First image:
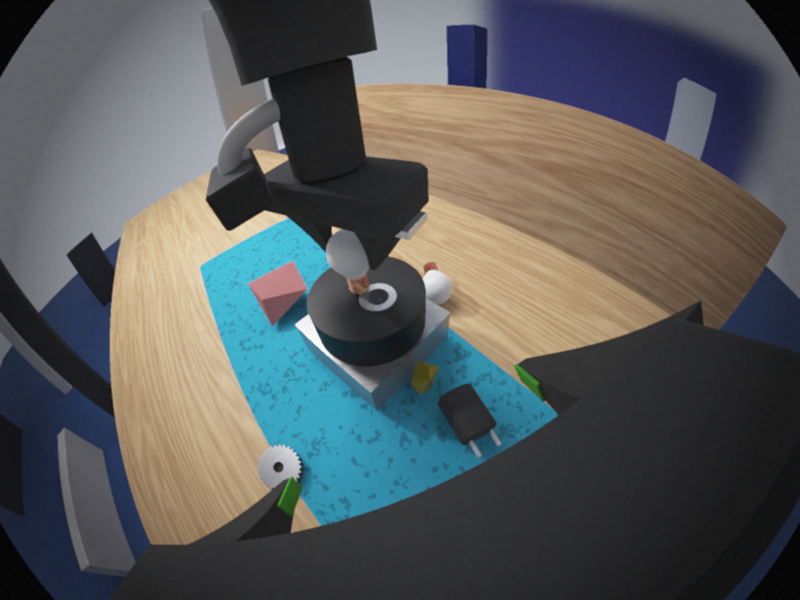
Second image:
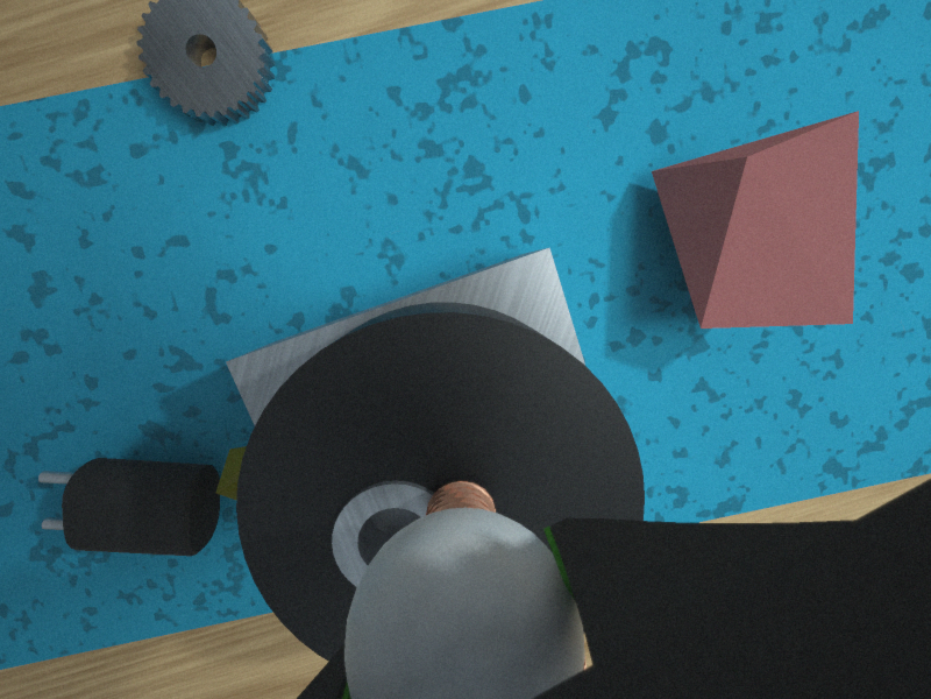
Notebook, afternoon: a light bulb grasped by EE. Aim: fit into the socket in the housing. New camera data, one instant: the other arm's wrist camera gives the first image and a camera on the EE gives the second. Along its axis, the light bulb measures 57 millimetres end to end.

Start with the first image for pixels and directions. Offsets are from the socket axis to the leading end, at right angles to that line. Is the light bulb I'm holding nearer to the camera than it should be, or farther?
It's farther than it should be.
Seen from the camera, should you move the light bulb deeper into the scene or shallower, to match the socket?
Shallower
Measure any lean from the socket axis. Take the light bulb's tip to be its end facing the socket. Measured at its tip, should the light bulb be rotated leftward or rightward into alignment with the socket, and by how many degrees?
Leftward, 2°
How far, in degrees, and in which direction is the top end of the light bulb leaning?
2° to the left
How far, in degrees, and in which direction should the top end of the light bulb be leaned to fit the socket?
2° to the right
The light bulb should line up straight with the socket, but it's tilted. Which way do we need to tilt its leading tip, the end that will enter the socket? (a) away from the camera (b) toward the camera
b
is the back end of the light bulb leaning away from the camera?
no
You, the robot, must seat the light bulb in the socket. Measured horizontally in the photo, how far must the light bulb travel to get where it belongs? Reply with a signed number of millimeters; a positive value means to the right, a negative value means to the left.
+13 mm
